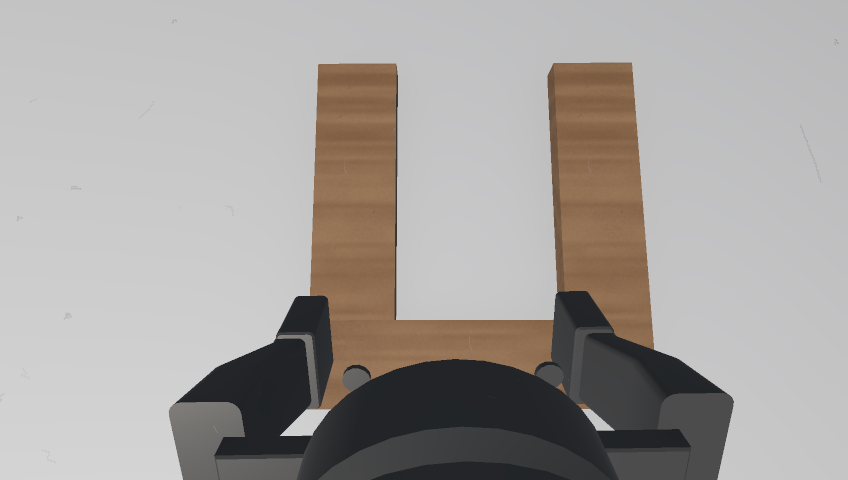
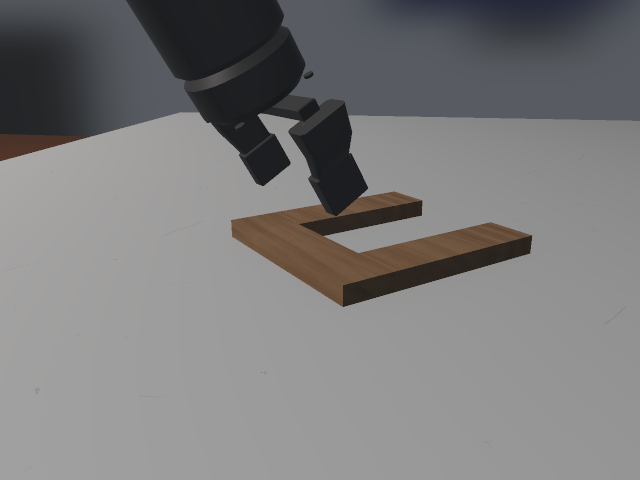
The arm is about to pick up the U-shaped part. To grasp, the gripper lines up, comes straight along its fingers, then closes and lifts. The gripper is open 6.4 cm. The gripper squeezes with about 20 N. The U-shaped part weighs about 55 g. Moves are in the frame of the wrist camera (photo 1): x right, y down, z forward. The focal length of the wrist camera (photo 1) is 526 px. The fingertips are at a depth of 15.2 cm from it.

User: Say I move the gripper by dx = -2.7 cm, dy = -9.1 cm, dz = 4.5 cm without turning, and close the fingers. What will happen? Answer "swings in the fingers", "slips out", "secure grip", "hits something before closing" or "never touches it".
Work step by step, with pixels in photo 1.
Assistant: Open fingertips: [280, 66] and [451, 63]
Their height above the table: 0.8 cm
Way in: clear.
The fingers overlap it by 0.8 cm from their tips.
Width at the pads: 2.8 cm
Once gripped, the pads press on it head-on.
Weight: about 55 g
Center of mass: [477, 253]
The pads can hold that.
Answer: secure grip

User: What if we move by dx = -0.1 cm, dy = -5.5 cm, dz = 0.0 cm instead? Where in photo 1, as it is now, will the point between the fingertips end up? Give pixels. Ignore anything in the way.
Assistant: [436, 137]
